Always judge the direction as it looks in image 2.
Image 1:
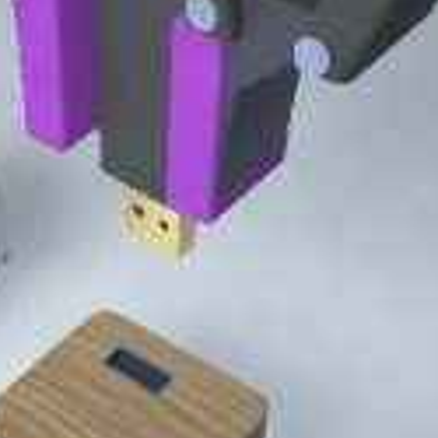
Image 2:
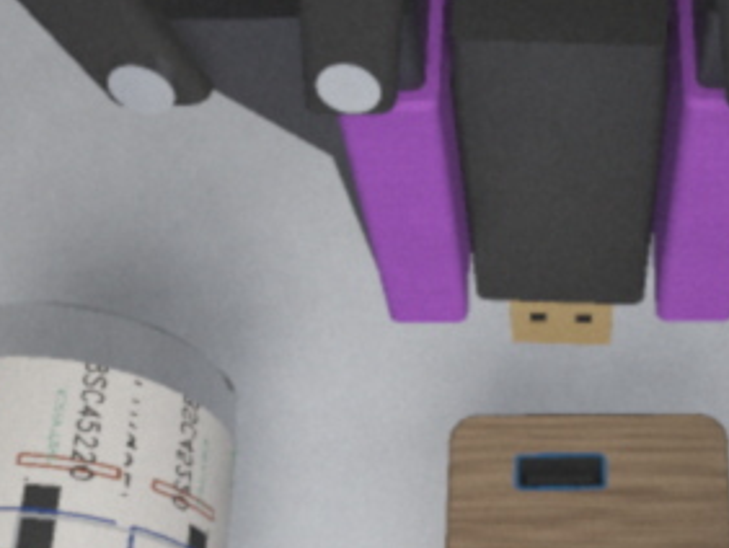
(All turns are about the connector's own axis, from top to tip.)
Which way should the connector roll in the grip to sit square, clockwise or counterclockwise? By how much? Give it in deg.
3° counterclockwise
